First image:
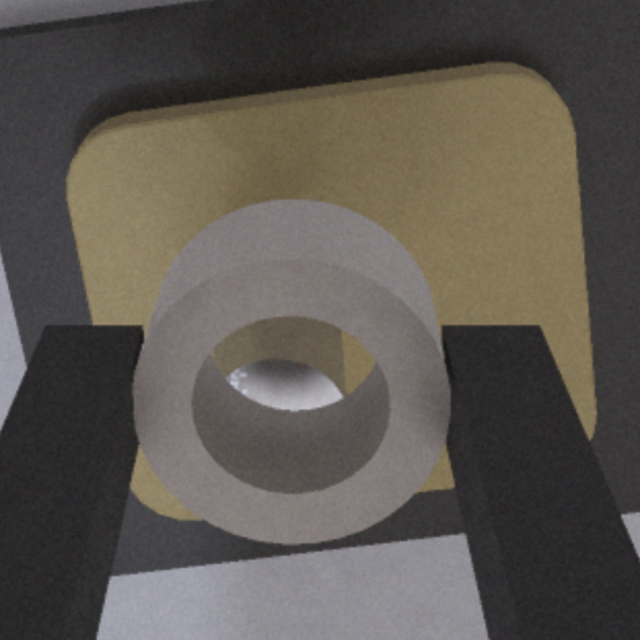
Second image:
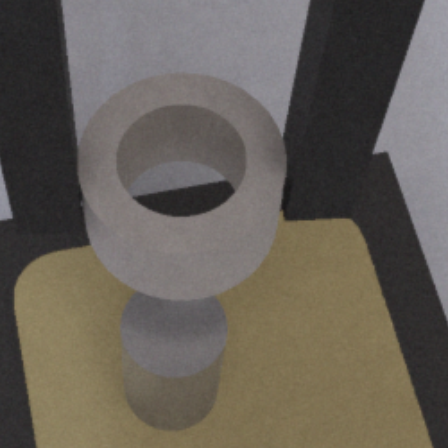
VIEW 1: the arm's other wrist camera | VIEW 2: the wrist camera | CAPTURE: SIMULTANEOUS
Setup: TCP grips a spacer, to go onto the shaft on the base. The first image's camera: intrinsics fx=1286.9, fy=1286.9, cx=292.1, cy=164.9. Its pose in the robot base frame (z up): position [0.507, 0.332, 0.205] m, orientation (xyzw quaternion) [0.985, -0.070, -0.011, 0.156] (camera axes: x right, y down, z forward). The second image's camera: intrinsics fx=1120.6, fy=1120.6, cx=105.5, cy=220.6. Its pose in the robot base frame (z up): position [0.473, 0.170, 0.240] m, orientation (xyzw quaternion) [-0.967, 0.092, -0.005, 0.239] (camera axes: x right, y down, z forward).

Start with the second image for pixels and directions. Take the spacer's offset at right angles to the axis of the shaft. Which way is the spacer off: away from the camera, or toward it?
away
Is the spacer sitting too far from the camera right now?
Yes
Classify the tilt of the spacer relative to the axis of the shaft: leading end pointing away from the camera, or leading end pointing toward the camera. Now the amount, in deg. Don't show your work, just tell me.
0°
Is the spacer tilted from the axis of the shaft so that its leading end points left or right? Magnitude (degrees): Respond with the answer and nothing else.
right, 1°
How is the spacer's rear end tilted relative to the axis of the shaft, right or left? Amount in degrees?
left, 1°
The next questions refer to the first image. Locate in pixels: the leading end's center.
(294, 331)
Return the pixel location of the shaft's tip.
(276, 424)
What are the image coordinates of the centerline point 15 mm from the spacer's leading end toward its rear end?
(291, 388)
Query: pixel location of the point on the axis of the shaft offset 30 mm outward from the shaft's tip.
(273, 556)
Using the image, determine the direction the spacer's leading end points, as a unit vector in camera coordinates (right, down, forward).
[0.02, -0.31, 0.95]
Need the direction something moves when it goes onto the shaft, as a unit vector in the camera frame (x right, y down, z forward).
[0.00, -0.31, 0.95]
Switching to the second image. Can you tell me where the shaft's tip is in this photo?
(173, 326)
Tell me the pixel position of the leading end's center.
(181, 212)
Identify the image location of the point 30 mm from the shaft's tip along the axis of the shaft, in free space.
(177, 255)
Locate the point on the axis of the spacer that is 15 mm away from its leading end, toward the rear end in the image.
(181, 171)
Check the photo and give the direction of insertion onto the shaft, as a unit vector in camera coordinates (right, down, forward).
[0.03, 0.46, 0.89]
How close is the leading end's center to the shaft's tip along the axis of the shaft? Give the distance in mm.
10 mm
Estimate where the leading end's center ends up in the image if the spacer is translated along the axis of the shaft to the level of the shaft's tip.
(179, 236)
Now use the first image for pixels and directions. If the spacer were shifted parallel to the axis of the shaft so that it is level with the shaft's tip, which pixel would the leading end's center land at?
(294, 299)
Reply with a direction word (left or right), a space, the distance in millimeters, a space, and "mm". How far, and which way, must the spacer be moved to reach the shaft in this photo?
left 2 mm
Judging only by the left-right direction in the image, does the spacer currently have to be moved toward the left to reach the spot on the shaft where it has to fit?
Yes
